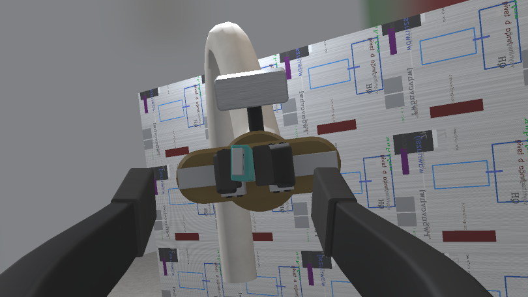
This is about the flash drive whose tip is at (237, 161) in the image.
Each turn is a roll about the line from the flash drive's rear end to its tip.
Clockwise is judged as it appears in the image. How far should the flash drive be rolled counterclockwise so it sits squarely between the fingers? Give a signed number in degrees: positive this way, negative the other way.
6

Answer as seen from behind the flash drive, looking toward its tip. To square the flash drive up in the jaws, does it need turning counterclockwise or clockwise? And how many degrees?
6 degrees clockwise

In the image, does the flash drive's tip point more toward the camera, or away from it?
toward

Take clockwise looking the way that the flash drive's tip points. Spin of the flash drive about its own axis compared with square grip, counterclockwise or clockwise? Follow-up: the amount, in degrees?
6 degrees counterclockwise

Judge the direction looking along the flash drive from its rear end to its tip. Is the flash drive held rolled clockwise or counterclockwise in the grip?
counterclockwise
